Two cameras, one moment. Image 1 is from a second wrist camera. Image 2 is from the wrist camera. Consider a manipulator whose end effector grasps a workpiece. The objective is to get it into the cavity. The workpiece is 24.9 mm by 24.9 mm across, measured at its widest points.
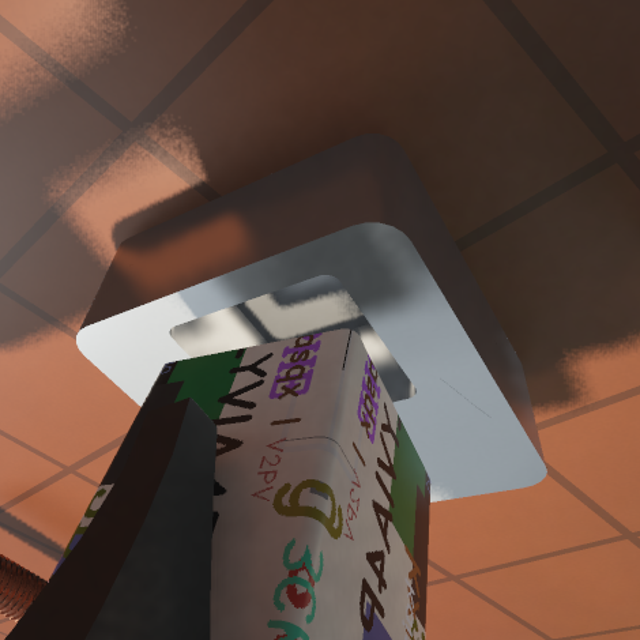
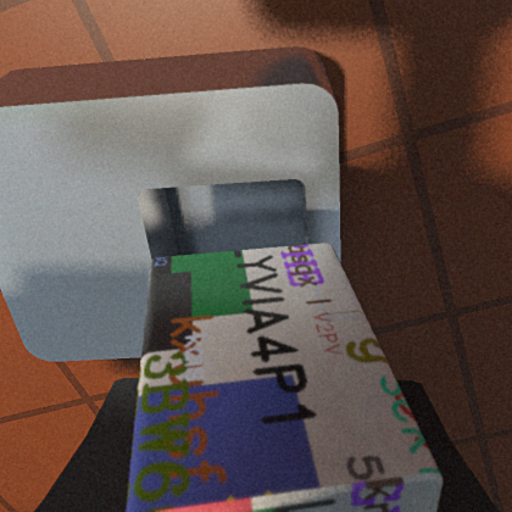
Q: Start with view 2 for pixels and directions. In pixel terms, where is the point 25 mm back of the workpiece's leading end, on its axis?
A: (273, 493)
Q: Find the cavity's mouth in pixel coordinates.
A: (229, 252)
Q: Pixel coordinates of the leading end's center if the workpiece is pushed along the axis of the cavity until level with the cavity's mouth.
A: (248, 267)
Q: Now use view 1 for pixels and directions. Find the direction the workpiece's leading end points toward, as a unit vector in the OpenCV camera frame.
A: [0.26, -0.53, 0.81]
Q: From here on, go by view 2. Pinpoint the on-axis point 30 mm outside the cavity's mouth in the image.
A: (211, 421)
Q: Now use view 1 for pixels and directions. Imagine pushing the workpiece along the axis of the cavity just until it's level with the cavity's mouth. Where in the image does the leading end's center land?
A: (303, 344)
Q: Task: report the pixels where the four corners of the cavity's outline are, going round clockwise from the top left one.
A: (164, 329), (332, 271), (420, 395), (263, 432)
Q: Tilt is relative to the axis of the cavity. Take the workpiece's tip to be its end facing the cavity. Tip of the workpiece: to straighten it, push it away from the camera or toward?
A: Toward
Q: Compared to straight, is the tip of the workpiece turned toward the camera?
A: No
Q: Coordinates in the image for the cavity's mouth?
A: (293, 363)
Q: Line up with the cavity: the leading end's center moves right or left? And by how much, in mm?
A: Left, 1.1 mm
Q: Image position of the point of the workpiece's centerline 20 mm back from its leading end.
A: (251, 592)
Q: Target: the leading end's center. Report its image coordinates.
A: (295, 422)
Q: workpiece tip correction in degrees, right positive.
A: -7
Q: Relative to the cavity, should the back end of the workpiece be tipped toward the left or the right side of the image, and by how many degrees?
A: Toward the right side, 7 degrees
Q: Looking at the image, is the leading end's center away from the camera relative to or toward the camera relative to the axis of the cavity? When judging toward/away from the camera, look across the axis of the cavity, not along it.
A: Toward
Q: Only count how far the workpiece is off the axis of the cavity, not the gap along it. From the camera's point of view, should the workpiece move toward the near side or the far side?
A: Toward the far side.
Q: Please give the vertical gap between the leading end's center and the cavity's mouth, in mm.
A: 12.0 mm
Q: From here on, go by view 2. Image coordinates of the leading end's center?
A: (245, 321)
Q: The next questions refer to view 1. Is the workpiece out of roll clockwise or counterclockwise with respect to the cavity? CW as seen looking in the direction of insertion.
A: Clockwise
